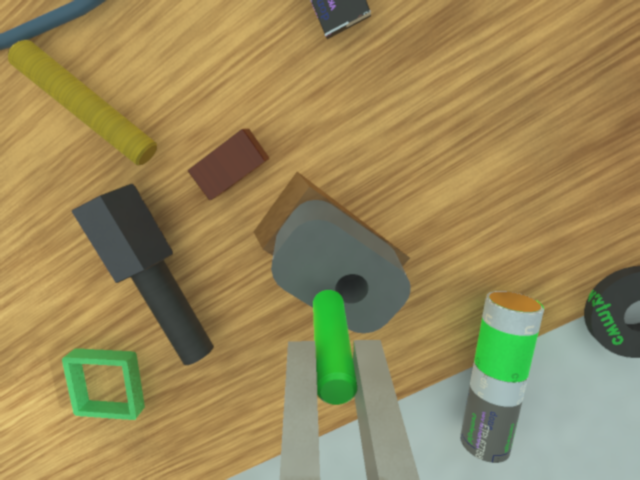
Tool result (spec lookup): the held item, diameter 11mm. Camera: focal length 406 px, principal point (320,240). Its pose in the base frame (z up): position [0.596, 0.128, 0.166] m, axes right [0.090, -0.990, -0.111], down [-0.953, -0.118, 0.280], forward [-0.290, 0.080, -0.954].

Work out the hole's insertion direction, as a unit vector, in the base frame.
[0.09, 0.15, -0.98]

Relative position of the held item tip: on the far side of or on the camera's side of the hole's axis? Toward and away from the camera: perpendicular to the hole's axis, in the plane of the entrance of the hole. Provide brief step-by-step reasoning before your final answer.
Tip at (328,301), hole at (351,289)
Gap along the axis ≈ 3.0 mm
Pushed straight in, it lands at (327,297)
Its miss has a component of 4.5 px away from the camera
Scale that way ≈ 2.36 px/mm
Offset = 4.5 / 2.36 = 1.9 mm
Answer: Far side

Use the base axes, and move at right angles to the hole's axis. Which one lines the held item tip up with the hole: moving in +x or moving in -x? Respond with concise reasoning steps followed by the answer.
Move right ≈ 9.3 mm, along [0.24, -0.96, -0.13]
Move away from the camera ≈ -1.9 mm, along [-0.96, -0.23, -0.13]
x: 9.3 × 0.24 + -1.9 × -0.96 = 4.1 mm
Answer: +x

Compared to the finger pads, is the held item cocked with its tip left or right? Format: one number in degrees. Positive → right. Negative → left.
0

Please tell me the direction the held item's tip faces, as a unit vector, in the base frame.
[0.09, 0.15, -0.98]

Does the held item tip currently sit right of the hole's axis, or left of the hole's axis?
Left

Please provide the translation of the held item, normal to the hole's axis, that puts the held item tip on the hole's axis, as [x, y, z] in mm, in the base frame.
[4.1, -8.5, -0.9]
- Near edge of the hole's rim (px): (349,274)
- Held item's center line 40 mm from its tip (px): (335,378)
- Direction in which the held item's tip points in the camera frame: [-0.03, -0.38, 0.92]
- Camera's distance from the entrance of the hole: 15.1 cm
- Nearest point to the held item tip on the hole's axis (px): (352,293)
